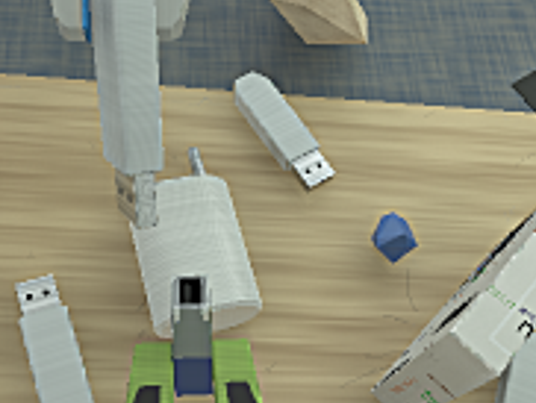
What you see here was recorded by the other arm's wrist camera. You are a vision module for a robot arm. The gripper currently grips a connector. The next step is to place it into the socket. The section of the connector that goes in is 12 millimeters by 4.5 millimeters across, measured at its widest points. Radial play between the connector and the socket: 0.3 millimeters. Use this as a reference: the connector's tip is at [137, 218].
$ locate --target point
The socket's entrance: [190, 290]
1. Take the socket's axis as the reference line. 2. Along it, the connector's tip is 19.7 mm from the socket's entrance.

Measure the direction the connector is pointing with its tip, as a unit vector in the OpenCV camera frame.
[-0.01, 0.89, 0.45]
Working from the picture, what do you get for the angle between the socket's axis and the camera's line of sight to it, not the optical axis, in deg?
61°
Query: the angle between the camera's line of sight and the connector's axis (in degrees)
68°
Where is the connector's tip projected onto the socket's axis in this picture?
[187, 212]
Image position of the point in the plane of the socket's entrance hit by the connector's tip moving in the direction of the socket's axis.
[142, 298]
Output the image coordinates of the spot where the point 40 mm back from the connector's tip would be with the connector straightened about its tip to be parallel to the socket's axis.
[123, 21]
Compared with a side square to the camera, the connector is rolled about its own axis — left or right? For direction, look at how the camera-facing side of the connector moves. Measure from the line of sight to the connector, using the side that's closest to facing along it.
right
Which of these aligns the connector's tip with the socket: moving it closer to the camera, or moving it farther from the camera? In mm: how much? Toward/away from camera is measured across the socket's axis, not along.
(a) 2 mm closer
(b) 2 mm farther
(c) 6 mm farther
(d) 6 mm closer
b
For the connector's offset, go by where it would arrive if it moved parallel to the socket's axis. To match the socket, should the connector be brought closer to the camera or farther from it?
Farther
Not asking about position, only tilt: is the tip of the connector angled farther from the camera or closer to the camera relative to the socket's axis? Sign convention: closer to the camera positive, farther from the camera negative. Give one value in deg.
0
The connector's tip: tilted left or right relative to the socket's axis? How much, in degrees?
0°
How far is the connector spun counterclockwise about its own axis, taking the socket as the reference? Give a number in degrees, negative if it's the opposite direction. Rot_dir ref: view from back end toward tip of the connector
24
